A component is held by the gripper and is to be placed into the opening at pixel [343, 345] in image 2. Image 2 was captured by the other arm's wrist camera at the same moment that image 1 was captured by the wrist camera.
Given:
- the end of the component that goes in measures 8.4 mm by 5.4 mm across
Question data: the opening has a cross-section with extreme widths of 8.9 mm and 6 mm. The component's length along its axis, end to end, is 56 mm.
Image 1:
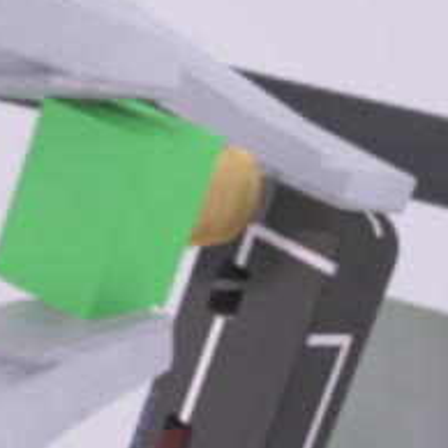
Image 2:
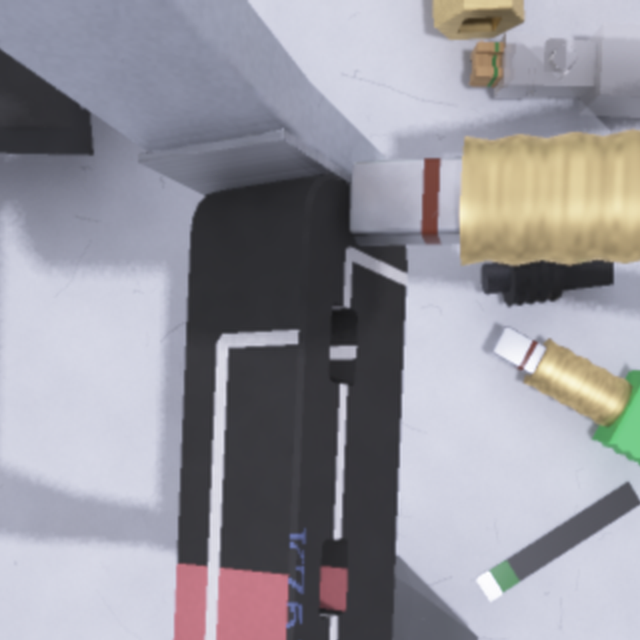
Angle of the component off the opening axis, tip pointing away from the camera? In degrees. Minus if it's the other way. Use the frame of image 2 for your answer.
-18
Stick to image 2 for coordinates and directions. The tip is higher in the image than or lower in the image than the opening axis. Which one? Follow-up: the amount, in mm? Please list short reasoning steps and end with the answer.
Tip at (355,204), opening at (343,345)
Gap along the axis ≈ 1.0 mm
Pushed straight in, it lands at (347,205)
Its miss has a component of 138.8 px toward the top of the picture
Scale that way ≈ 8.97 px/mm
Offset = 138.8 / 8.97 = 15.5 mm
Answer: 15.5 mm higher
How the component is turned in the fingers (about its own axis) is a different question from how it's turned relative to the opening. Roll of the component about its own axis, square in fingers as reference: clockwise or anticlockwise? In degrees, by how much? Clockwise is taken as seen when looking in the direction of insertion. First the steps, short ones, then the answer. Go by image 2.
Across its tip, its midline runs from (353,239) to (356,169)
Square in the fingers, that would run from (355,240) to (354,167)
So it's rolled about 19° clockwise
Answer: 19 degrees clockwise
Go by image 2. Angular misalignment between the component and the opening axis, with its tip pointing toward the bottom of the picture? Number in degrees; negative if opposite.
-5
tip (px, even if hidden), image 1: (256,192)
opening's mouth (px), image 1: (228,290)
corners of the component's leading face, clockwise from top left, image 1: (250,162), (280,174), (262,223), (232,210)
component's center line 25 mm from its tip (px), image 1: (188,198)
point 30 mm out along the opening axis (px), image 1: (85,284)
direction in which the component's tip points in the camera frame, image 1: [0.47, 0.02, 0.88]
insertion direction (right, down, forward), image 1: [0.71, 0.13, 0.69]
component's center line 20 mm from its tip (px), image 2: (536,199)
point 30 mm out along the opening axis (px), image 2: (610,332)
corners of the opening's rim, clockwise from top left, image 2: (332,301), (358,310), (354,387), (328,381)
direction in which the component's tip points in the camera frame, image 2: [-0.98, -0.04, 0.22]
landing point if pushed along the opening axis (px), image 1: (260,193)
